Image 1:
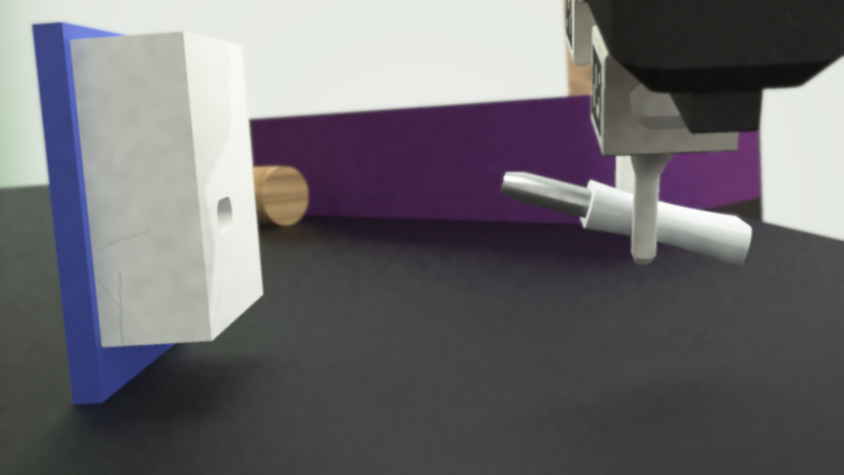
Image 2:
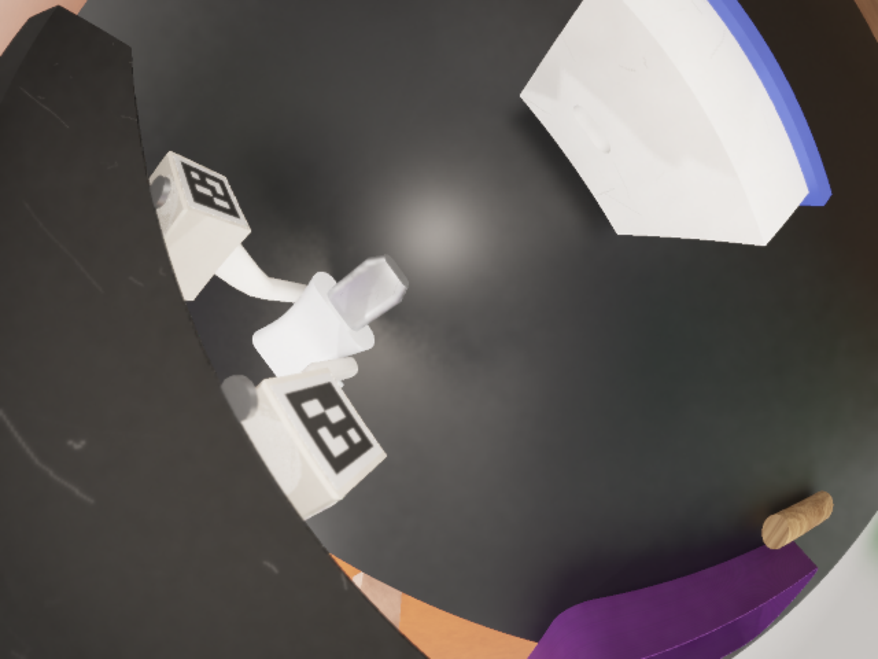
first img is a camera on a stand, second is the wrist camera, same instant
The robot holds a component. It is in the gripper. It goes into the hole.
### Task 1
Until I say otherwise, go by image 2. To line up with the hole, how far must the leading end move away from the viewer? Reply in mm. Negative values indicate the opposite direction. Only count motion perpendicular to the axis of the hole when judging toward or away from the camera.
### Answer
3
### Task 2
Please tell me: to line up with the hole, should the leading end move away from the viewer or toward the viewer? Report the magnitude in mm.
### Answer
away, 3 mm
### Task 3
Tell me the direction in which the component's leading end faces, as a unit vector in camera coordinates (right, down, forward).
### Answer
[0.78, -0.46, -0.43]
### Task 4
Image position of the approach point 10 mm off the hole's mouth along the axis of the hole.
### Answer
[561, 149]
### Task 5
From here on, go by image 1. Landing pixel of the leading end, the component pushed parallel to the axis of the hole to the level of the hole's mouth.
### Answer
[223, 200]
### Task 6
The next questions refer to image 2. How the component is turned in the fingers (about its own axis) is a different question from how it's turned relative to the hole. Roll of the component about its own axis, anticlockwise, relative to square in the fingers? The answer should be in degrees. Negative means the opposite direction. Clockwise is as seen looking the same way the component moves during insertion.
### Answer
-17
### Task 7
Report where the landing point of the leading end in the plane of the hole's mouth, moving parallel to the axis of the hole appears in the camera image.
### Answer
[596, 125]
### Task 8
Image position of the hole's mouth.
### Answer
[591, 129]
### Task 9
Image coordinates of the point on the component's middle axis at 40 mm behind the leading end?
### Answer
[291, 351]
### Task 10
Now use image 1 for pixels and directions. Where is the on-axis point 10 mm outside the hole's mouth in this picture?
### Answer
[274, 211]
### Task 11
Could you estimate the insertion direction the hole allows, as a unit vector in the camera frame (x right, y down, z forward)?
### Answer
[-1.00, 0.06, 0.05]
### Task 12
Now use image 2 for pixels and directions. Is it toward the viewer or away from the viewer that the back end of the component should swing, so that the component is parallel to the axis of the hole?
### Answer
toward
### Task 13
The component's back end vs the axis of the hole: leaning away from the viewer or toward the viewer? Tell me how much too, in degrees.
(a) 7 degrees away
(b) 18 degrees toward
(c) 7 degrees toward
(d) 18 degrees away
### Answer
d
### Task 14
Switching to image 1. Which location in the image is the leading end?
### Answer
[503, 182]
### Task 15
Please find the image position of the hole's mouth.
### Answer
[225, 214]
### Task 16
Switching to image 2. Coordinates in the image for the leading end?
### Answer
[397, 270]
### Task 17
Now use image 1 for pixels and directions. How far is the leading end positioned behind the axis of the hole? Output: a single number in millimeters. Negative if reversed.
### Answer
0
